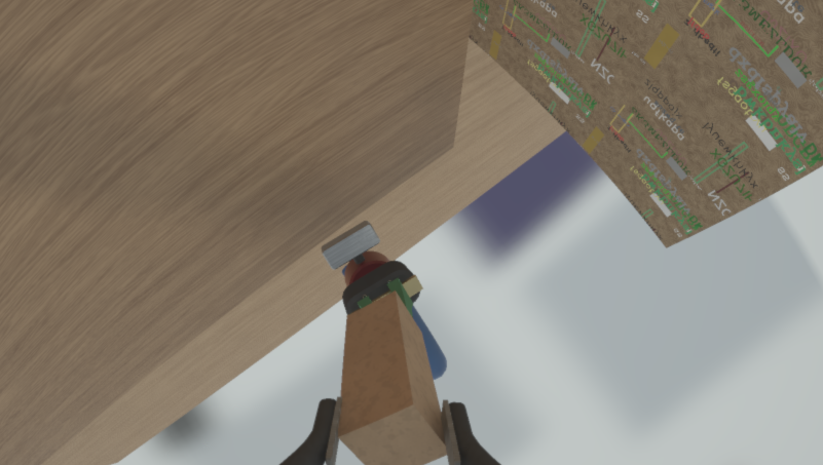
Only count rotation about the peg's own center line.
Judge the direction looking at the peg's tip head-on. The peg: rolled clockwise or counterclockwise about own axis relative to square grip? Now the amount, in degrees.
clockwise, 32°
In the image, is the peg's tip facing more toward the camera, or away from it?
away
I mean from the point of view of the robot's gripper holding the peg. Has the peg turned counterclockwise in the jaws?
yes
